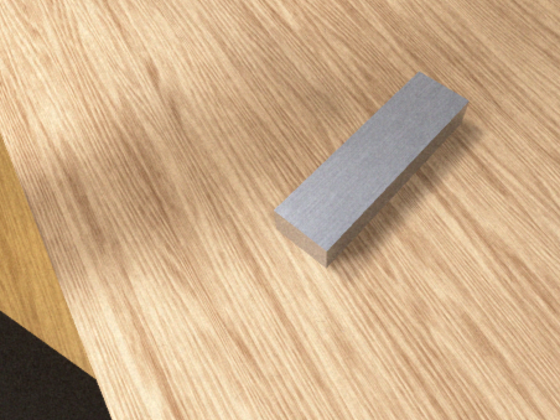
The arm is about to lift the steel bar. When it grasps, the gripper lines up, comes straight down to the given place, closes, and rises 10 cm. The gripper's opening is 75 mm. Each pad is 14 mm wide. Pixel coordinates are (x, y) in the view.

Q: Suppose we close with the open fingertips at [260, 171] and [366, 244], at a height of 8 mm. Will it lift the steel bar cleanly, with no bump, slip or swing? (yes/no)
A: no
